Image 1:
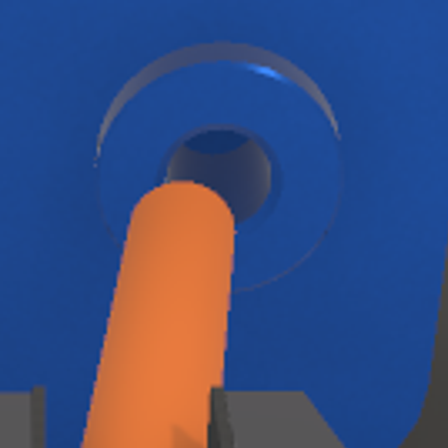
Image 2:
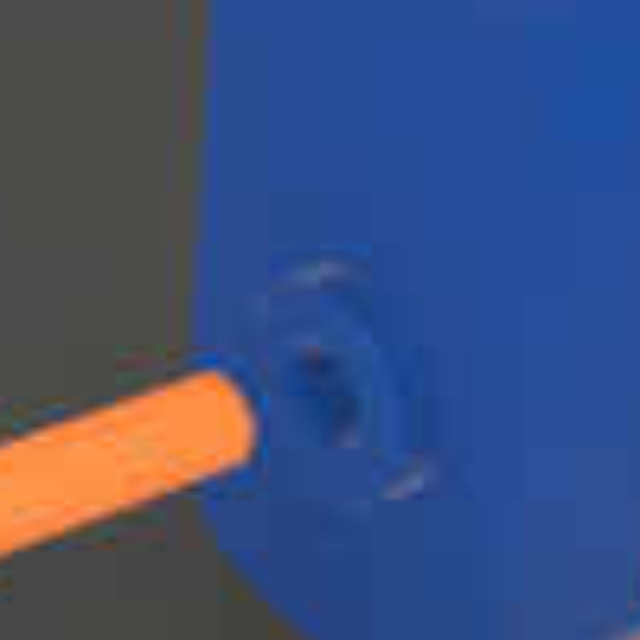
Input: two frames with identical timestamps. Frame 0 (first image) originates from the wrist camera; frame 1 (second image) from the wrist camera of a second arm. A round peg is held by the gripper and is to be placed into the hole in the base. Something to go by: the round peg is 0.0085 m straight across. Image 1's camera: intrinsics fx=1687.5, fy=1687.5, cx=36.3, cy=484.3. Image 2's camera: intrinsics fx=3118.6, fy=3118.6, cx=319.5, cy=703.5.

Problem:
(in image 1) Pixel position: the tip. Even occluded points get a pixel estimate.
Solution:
[182, 225]
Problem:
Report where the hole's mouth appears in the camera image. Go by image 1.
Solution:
[218, 183]
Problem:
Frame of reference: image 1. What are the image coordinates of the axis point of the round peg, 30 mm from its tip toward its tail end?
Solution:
[155, 410]
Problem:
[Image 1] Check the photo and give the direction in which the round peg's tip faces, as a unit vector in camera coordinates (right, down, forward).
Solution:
[0.13, -0.54, 0.83]
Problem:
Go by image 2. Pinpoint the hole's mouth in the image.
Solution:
[320, 398]
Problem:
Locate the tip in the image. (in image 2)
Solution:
[233, 414]
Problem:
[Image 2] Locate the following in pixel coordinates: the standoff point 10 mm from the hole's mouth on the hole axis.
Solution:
[230, 437]
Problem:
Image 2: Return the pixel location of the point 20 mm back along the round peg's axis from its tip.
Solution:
[37, 487]
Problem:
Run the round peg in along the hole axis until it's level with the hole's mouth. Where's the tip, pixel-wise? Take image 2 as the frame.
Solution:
[298, 386]
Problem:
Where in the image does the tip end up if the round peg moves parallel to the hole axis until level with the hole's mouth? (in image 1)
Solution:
[182, 190]
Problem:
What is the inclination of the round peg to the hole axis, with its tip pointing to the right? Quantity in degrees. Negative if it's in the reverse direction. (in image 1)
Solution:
4
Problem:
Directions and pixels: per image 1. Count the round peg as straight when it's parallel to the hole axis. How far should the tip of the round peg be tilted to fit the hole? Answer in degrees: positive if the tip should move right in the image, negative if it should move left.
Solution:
-4°
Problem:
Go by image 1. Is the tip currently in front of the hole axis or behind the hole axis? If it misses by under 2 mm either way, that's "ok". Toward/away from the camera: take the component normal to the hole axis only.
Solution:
ok
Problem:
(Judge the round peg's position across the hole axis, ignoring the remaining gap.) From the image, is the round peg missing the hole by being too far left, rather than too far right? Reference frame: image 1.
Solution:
Yes
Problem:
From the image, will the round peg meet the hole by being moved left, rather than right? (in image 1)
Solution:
No
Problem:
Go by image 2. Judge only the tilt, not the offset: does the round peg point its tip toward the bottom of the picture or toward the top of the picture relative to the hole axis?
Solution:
down
